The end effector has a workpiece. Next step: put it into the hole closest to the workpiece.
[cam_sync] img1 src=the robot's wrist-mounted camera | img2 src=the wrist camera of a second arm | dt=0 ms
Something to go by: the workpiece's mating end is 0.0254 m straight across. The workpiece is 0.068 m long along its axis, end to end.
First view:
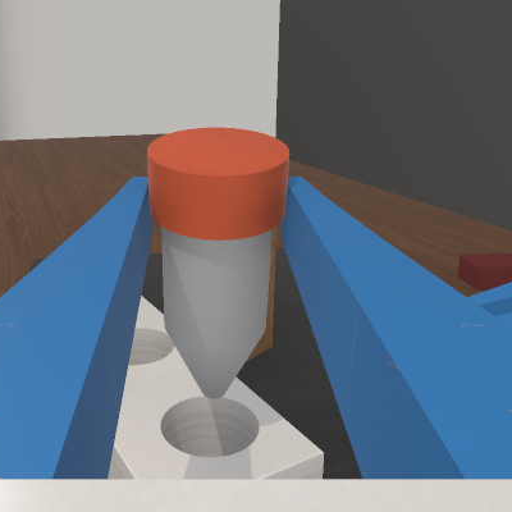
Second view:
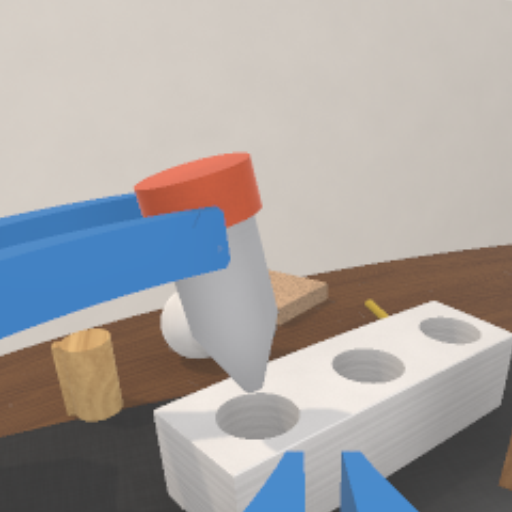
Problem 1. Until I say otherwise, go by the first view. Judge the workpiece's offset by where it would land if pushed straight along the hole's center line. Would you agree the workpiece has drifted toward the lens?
Yes
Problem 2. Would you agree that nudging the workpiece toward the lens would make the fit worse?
Yes
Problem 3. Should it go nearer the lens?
No
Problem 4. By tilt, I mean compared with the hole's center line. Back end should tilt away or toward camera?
away
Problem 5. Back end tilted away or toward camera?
toward
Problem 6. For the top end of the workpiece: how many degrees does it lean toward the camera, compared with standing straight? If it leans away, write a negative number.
+11°
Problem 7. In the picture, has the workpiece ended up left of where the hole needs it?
No
